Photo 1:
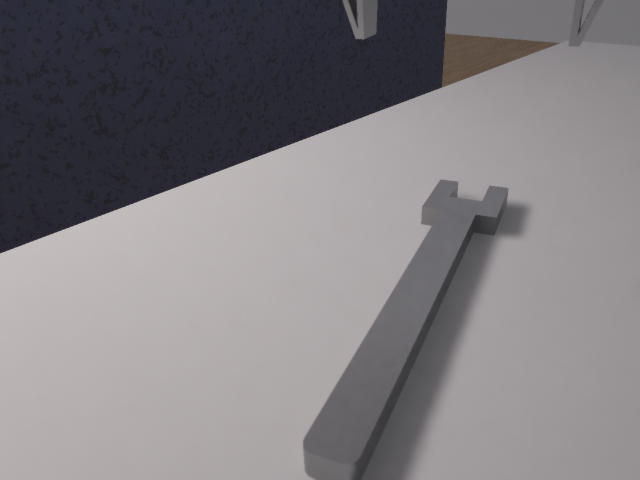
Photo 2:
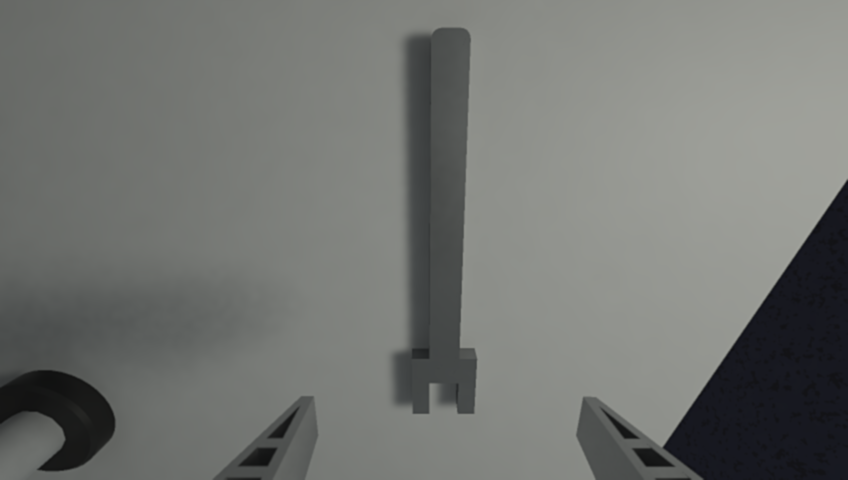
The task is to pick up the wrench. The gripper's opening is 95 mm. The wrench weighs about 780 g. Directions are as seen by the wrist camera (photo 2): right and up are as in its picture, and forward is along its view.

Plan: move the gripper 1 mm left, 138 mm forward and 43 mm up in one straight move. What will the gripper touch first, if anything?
The table

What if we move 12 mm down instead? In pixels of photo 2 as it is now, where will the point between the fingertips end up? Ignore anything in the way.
(448, 450)

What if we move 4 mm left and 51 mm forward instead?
(432, 363)
